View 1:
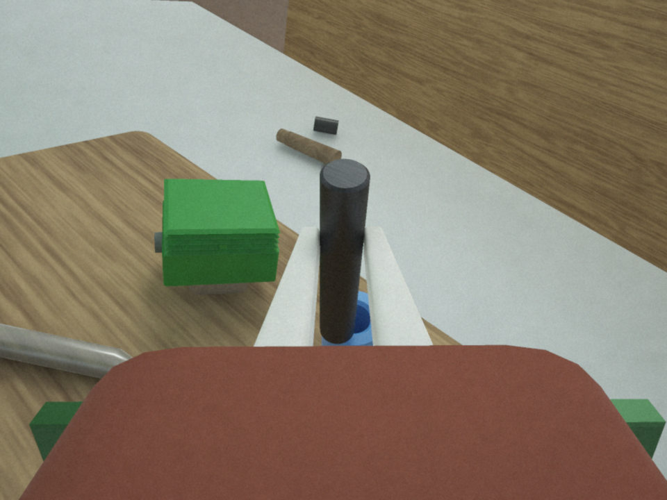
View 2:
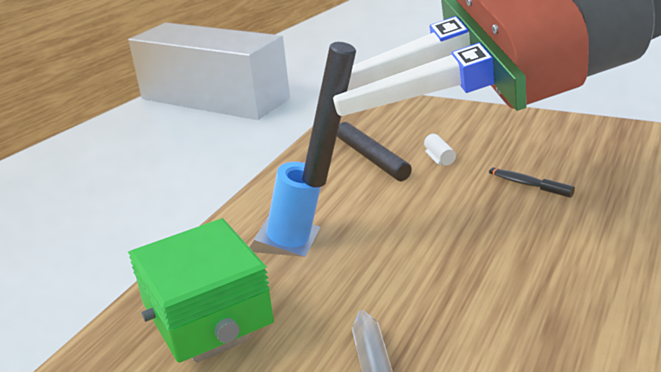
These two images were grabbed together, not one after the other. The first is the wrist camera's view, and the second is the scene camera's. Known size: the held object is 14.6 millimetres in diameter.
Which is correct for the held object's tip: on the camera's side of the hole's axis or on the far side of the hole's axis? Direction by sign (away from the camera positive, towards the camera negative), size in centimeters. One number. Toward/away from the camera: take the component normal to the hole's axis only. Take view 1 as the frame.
-0.72
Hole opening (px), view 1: [353, 316]
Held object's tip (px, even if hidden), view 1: [337, 329]
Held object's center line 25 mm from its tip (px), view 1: [338, 296]
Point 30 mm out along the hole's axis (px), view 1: [357, 274]
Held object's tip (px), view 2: [313, 181]
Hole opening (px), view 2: [300, 174]
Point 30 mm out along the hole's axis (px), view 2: [308, 131]
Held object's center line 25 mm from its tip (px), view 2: [321, 145]
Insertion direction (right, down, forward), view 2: [-0.19, 0.81, 0.55]
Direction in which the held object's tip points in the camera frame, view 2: [-0.19, 0.81, 0.55]
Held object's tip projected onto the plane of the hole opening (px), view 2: [313, 181]
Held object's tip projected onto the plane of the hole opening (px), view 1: [337, 330]
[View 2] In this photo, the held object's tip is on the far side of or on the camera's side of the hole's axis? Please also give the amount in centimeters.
0.43 cm to the camera's side
